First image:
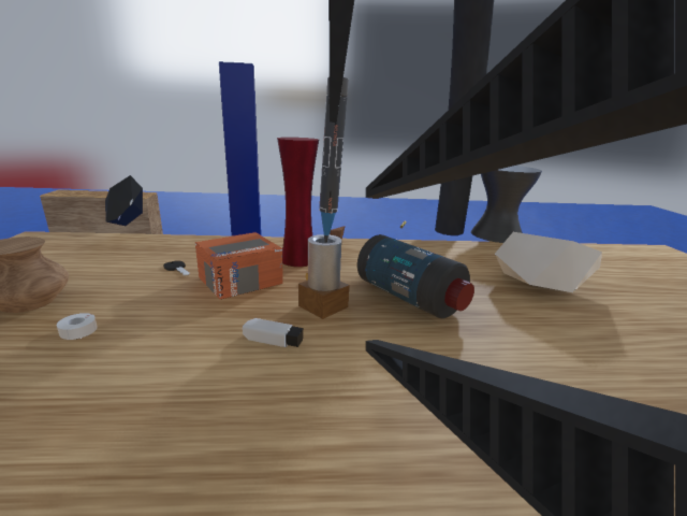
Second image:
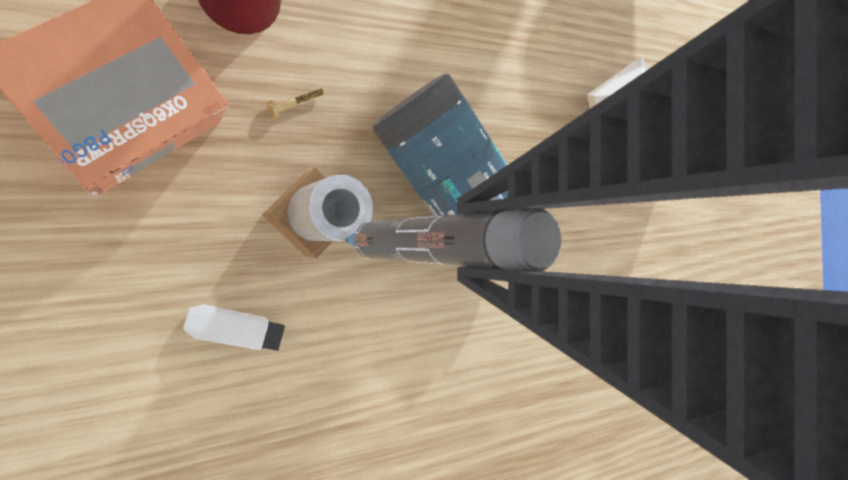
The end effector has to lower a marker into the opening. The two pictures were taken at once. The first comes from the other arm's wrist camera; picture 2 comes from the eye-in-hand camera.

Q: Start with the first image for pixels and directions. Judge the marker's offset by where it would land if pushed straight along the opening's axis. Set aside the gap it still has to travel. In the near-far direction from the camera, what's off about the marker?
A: It's too near the camera.
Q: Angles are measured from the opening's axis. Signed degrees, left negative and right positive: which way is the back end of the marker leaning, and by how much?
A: +3°
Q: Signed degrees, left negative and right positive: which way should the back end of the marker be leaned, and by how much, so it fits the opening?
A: -3°
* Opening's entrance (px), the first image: (325, 239)
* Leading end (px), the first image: (325, 242)
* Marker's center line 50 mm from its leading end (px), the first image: (330, 181)
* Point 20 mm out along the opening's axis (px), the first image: (325, 217)
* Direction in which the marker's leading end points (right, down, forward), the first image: [-0.09, 0.92, 0.39]
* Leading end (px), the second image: (346, 239)
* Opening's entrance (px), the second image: (342, 207)
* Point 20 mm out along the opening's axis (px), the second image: (358, 204)
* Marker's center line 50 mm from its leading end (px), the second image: (398, 239)
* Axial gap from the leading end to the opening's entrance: 2.1 mm
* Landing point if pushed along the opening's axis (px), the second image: (345, 240)
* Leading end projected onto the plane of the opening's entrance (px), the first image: (325, 244)
